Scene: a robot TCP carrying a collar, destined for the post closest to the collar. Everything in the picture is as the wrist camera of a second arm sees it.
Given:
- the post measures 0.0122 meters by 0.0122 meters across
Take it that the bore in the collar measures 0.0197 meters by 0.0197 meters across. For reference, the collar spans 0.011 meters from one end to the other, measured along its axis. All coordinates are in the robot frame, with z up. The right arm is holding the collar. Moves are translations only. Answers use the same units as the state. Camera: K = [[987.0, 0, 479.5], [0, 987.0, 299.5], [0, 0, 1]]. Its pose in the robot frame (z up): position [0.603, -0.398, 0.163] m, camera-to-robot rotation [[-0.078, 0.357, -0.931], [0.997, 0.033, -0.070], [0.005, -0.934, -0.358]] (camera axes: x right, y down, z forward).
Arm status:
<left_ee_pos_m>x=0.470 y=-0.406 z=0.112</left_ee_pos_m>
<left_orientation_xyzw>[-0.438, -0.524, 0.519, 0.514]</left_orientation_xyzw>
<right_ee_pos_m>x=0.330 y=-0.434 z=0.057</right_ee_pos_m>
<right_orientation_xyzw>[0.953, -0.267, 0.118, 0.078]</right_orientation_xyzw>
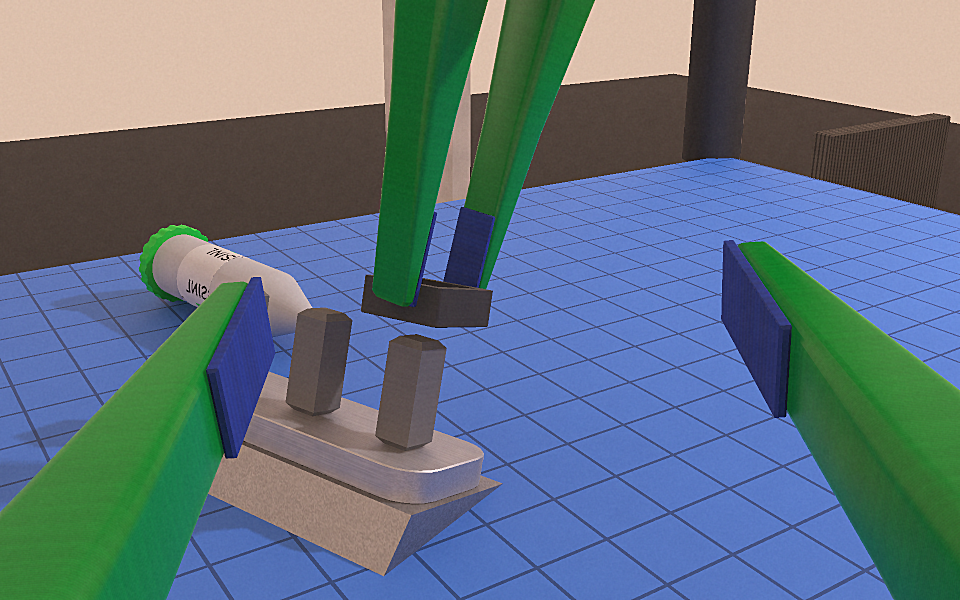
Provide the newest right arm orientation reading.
[0.953, -0.267, 0.118, 0.078]
